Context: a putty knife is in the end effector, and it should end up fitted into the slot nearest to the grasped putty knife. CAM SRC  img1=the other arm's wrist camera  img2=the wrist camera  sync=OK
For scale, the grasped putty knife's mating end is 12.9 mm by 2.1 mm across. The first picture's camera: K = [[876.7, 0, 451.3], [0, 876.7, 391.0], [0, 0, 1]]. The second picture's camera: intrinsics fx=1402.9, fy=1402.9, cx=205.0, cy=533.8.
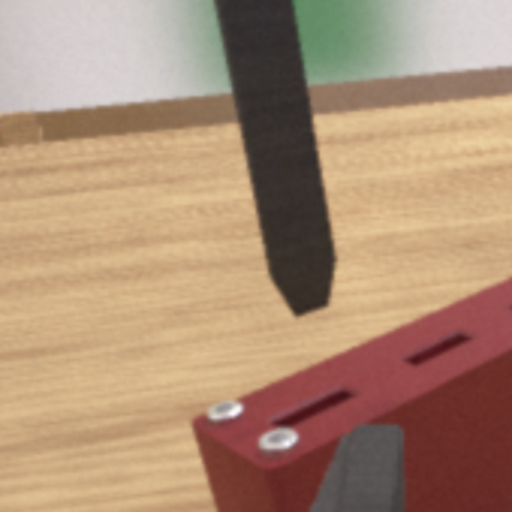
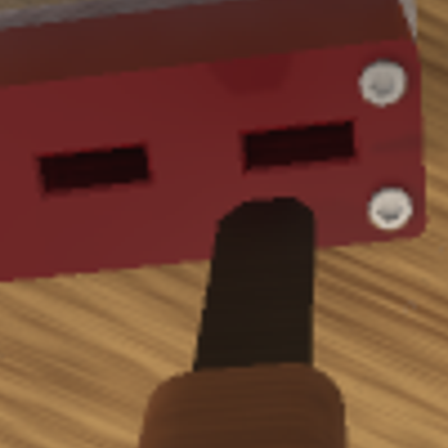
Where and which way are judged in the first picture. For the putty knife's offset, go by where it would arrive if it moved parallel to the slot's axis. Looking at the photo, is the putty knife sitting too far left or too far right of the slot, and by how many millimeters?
Too far right, 3 mm
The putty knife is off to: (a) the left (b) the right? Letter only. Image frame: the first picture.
b
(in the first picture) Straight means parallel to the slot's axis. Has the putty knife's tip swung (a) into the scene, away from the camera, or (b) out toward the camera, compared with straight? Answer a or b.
b
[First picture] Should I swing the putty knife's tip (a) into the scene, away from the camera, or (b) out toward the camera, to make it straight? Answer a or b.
a
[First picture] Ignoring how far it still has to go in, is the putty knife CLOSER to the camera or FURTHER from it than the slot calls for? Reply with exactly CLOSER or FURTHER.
FURTHER
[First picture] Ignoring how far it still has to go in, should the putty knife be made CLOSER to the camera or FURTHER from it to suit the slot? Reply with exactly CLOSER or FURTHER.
CLOSER
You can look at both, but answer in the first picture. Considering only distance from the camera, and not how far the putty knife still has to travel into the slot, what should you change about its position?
Move it closer to the camera
